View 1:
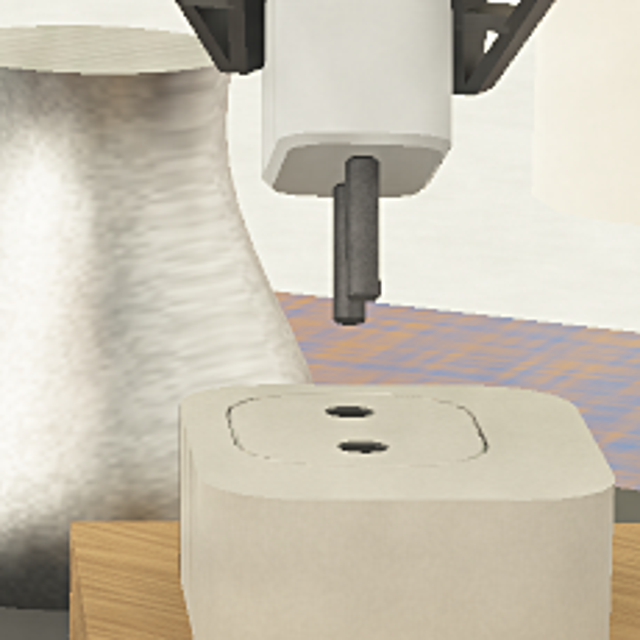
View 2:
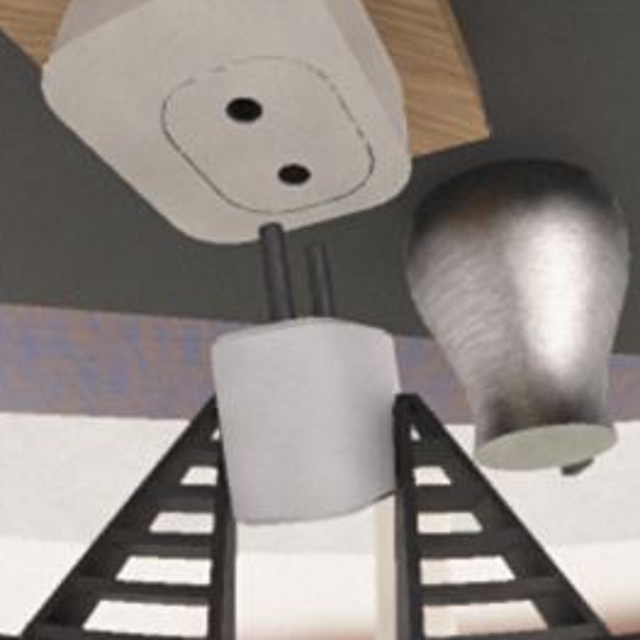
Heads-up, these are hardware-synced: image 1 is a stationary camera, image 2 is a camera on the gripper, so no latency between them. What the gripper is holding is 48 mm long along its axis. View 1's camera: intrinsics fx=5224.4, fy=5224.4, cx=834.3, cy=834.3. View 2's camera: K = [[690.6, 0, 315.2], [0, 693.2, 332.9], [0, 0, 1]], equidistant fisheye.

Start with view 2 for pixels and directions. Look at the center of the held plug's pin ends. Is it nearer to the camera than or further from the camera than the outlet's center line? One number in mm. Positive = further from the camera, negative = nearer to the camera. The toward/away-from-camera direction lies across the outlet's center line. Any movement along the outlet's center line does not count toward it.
10.6
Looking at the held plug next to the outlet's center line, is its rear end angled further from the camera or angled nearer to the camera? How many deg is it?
19.0° further
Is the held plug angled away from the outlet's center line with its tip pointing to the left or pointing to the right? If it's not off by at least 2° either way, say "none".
left
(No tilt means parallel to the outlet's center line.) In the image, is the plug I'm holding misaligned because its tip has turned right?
No
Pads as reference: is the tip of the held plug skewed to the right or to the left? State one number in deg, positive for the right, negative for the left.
-8.2
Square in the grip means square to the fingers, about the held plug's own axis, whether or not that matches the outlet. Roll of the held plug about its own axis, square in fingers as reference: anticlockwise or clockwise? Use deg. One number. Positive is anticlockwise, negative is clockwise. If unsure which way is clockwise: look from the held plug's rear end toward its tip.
23.6
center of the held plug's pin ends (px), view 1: (356, 312)
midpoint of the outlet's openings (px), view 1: (356, 429)
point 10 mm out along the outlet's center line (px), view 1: (357, 352)
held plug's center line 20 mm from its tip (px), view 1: (355, 157)
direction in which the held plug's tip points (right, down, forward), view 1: [0.01, 1.00, -0.06]
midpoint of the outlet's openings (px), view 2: (270, 144)
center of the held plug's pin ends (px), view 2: (293, 236)
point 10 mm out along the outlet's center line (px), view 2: (268, 187)
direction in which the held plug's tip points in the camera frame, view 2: [-0.14, -0.98, 0.13]
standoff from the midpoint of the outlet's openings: 12.7 mm
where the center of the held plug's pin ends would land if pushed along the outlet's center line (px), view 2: (295, 182)
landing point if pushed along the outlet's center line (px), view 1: (354, 408)
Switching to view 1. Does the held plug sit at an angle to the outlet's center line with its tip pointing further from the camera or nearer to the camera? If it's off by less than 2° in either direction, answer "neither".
nearer
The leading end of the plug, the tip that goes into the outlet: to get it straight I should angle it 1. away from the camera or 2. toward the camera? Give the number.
1
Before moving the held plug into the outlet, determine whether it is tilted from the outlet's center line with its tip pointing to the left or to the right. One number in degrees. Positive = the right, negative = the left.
1.3
